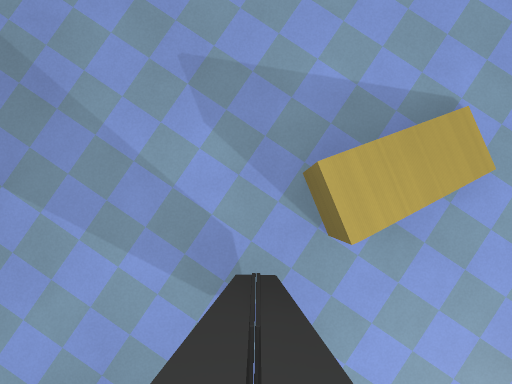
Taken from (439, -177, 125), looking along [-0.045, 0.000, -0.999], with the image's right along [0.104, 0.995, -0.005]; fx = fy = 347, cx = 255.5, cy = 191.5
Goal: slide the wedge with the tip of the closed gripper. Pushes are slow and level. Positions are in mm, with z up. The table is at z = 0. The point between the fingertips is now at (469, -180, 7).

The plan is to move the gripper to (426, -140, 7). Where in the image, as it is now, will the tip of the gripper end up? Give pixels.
(360, 158)

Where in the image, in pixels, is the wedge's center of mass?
(385, 177)

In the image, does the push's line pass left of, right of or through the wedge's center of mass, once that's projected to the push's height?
Left of it

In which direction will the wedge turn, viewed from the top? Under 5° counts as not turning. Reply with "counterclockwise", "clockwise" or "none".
clockwise
